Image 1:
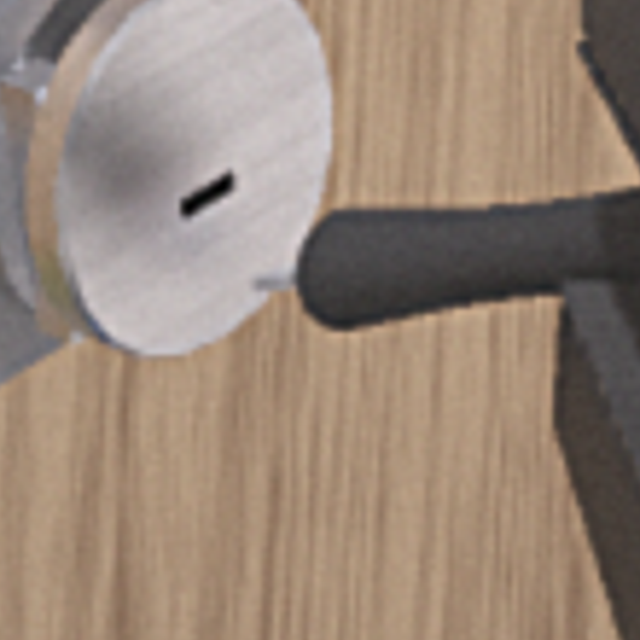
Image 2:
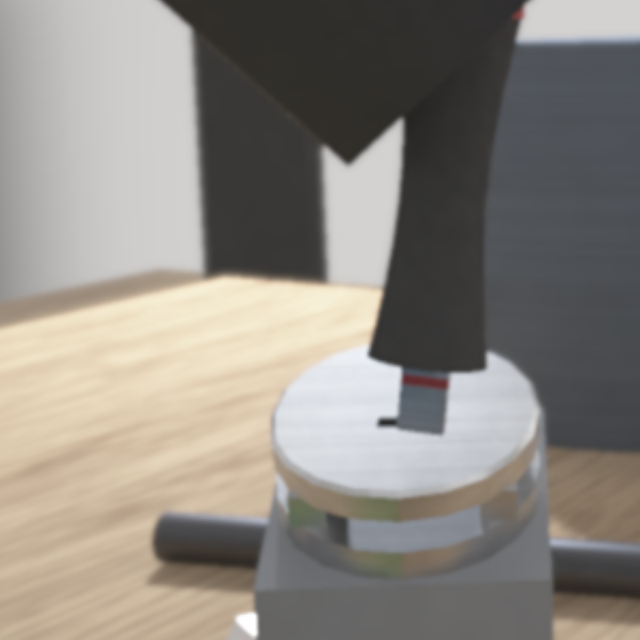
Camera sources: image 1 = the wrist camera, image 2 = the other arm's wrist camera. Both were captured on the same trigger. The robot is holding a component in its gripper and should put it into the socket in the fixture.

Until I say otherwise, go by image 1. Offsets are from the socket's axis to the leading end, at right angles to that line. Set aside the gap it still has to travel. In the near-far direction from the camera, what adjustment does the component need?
Move it nearer the camera.
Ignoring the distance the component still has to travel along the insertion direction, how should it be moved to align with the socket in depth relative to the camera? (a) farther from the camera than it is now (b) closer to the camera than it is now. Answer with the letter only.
b
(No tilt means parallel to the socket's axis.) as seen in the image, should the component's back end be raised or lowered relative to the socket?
it should be lowered.
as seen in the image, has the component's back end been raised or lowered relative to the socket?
it's been raised.
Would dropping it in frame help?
No
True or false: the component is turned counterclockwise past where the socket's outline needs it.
False
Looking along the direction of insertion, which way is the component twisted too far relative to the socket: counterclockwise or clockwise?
clockwise
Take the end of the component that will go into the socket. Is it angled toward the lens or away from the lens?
Away from the lens
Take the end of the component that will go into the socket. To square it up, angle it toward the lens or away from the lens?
Toward the lens
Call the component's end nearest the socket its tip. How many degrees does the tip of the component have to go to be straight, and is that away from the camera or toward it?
6°, toward the camera
